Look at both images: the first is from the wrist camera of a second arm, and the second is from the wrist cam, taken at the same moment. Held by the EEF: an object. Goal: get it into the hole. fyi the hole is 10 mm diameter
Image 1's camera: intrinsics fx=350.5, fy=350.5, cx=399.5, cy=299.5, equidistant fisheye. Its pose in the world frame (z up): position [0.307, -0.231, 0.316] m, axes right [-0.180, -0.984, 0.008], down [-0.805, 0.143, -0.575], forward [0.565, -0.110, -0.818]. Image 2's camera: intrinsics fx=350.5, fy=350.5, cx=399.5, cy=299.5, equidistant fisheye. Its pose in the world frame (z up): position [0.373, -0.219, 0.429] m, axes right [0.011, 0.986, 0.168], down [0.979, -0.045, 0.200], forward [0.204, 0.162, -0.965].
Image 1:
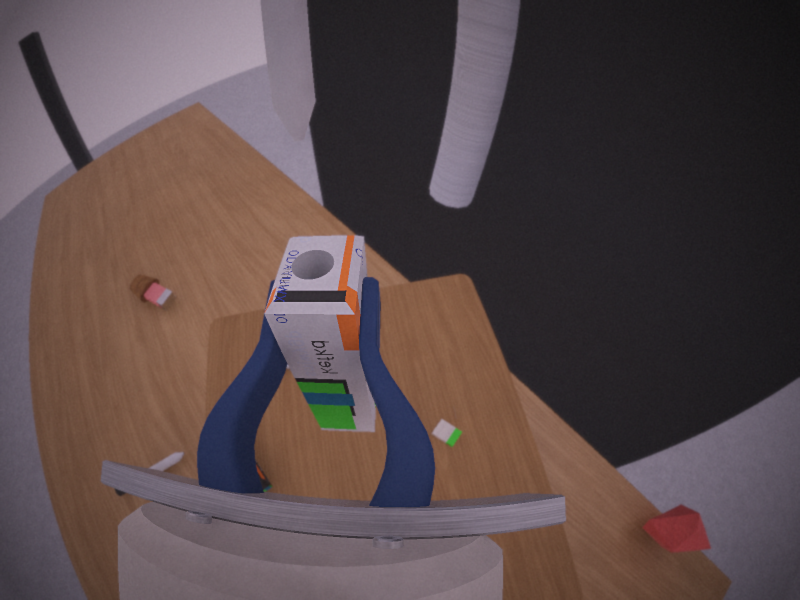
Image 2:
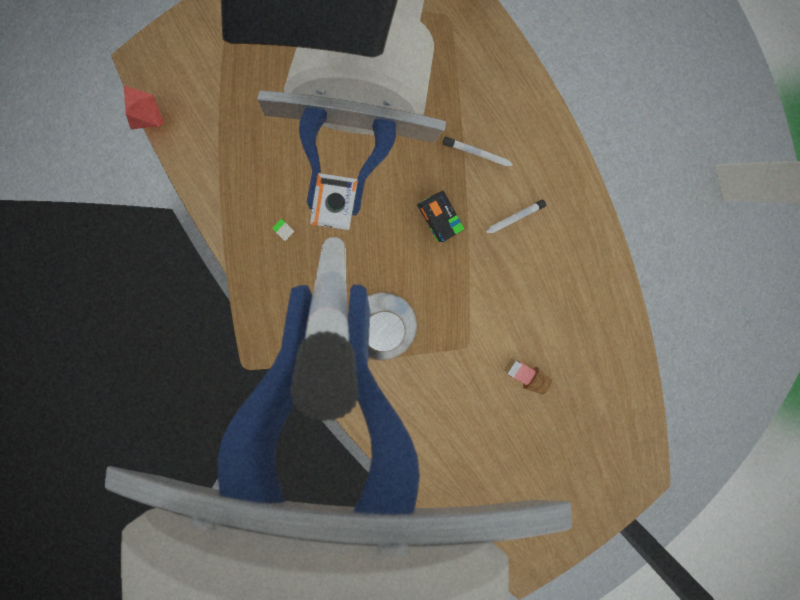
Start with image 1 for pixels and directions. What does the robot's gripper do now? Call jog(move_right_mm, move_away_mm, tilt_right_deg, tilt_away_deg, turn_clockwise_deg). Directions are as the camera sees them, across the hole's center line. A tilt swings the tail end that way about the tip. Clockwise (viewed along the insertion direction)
jog(-2.3, -15.9, -1, -6, 0)
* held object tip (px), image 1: (299, 139)
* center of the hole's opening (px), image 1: (312, 264)
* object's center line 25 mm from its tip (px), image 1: (286, 31)
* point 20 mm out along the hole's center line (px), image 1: (296, 187)
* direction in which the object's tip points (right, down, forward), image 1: [0.02, 0.74, 0.67]
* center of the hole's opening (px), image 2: (335, 202)
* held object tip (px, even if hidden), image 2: (334, 243)
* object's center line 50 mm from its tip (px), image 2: (330, 287)
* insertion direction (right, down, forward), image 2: [-0.16, -0.31, 0.94]
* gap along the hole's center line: 23.7 mm
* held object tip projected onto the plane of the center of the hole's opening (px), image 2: (335, 235)
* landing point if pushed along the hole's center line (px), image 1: (313, 223)
